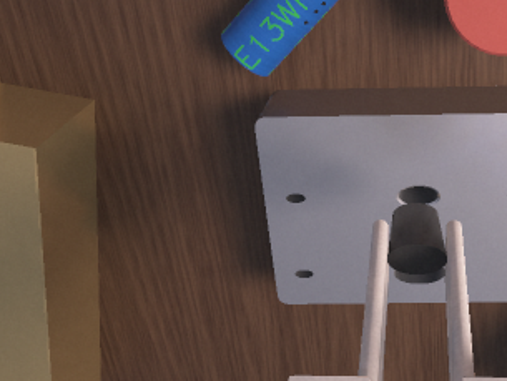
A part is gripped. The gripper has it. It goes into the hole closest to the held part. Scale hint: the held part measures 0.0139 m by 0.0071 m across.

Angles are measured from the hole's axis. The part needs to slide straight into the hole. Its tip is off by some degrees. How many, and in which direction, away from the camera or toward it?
18 degrees, away from the camera.
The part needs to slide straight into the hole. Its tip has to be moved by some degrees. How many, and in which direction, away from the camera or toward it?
18 degrees, toward the camera.
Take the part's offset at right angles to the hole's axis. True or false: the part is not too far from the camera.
True
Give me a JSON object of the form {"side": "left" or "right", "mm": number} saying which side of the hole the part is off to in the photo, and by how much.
{"side": "left", "mm": 1.0}
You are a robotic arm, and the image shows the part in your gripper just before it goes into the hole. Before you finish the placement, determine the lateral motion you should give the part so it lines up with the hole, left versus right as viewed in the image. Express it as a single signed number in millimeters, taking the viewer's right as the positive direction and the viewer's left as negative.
+1.0 mm
